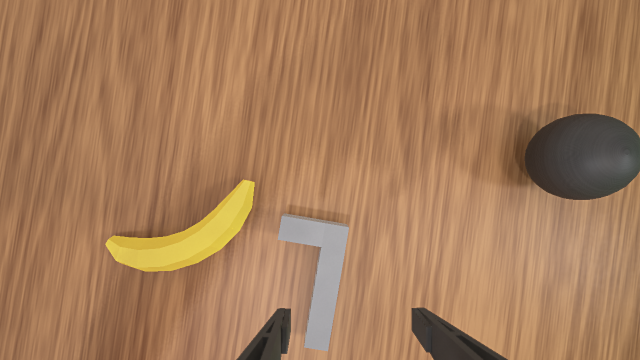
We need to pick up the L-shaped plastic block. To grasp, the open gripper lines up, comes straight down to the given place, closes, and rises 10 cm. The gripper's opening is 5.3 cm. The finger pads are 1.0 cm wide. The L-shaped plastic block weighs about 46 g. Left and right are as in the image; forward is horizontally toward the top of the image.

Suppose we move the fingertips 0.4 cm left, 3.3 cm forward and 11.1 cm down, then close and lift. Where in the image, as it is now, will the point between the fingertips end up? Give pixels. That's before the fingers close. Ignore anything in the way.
[329, 215]

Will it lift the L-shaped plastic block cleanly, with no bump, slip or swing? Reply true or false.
false

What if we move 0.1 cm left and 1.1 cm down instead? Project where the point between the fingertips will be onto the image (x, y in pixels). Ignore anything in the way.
[346, 306]

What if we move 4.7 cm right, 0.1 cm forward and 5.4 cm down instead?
[413, 276]
